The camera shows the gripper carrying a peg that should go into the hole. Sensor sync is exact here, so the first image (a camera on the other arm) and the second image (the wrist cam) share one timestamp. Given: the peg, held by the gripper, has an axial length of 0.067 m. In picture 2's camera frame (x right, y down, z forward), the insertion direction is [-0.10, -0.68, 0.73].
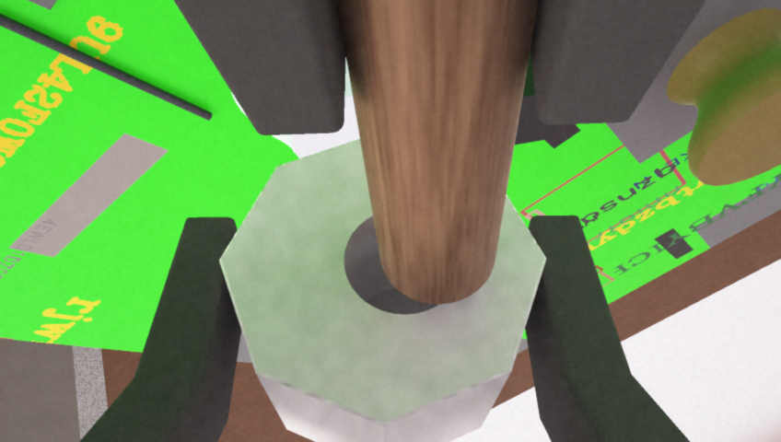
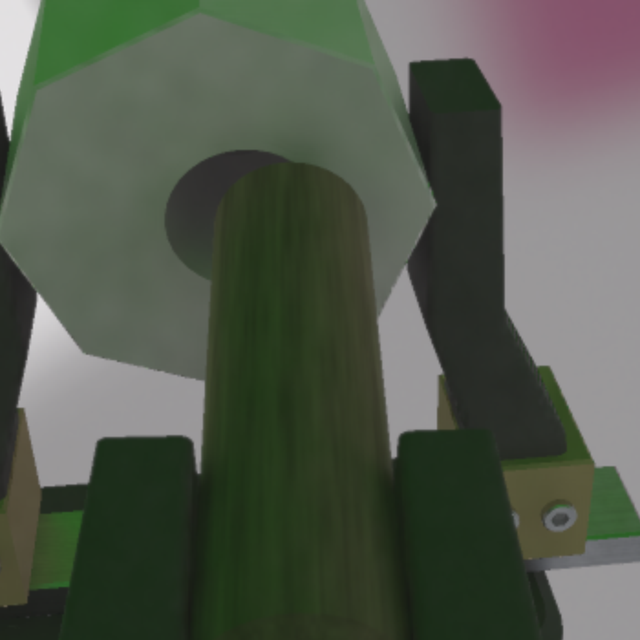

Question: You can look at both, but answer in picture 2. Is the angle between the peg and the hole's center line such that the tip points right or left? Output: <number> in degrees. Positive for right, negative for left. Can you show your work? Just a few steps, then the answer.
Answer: Tip at [290, 220]
50 mm back along its center line: [298, 541]
If it were straight, that would be at [339, 537]
The difference has a component of 41.3 px left
At about 11.55 px/mm, that's 41.3 / 11.55 = 3.6 mm
Its tail end leans asin(3.6 / 50) = 4° that way, so its tip points right
=> 4
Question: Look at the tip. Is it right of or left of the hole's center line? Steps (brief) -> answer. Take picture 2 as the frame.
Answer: Tip at [290, 220], hole at [245, 221]
Gap along the axis ≈ 0.6 mm
Pushed straight in, it lands at [290, 217]
Its miss has a component of 45.1 px right
Scale that way ≈ 8.64 px/mm
Offset = 45.1 / 8.64 = 5.2 mm
=> right
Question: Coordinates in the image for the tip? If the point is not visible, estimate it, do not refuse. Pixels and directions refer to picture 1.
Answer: [437, 256]
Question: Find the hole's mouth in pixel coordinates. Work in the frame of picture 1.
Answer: [403, 258]
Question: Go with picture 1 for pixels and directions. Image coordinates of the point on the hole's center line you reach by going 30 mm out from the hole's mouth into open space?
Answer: [410, 137]
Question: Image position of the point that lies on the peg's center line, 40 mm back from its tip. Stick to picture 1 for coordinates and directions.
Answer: [437, 73]
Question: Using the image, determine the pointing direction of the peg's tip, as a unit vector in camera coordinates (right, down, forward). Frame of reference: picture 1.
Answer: [0.06, 0.51, 0.86]
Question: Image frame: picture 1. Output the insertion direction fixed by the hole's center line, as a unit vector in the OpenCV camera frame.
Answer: [-0.01, 0.52, 0.86]
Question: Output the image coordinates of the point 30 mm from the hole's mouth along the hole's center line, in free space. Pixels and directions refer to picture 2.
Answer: [262, 388]
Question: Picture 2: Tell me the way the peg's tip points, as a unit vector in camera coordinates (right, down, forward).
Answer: [-0.03, -0.68, 0.73]
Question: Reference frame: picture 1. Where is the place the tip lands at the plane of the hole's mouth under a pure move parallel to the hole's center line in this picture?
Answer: [437, 258]
